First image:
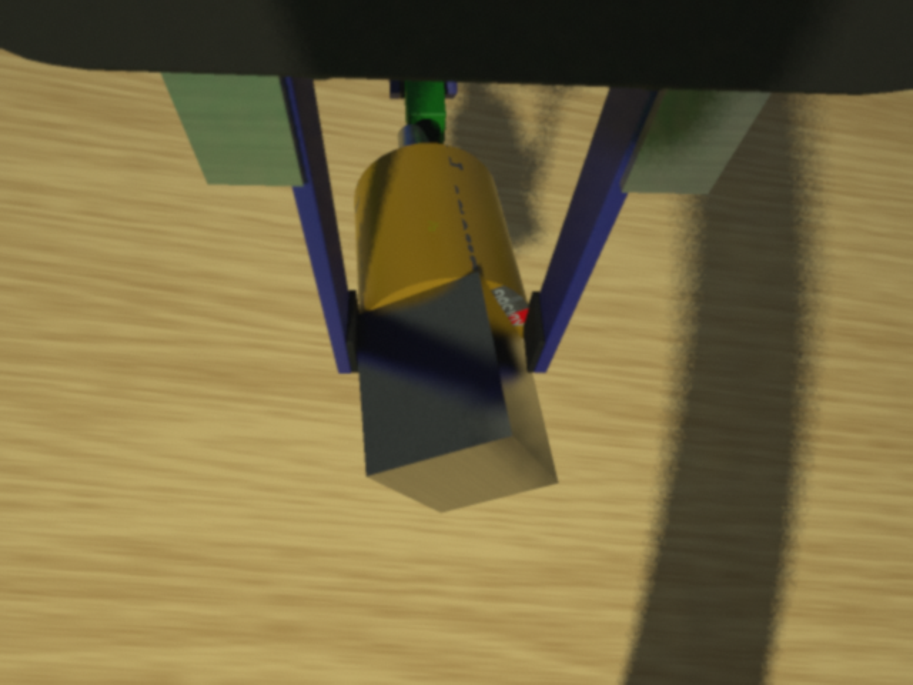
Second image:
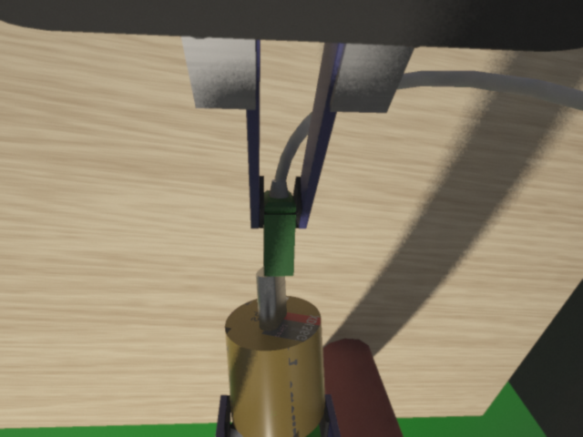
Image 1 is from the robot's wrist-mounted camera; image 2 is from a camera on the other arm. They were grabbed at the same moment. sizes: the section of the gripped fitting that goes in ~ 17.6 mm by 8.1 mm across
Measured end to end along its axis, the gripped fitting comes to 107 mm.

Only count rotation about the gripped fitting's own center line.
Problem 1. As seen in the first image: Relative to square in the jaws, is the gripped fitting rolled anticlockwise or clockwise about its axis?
Anticlockwise
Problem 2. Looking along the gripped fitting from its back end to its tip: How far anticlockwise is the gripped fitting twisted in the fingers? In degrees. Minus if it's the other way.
25
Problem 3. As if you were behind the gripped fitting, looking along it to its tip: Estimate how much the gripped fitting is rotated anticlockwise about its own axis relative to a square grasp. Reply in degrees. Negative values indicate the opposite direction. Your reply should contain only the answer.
25
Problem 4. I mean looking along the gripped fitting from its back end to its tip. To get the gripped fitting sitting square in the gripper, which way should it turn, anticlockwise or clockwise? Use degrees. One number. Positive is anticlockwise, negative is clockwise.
-25
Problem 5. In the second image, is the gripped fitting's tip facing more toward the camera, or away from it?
Toward
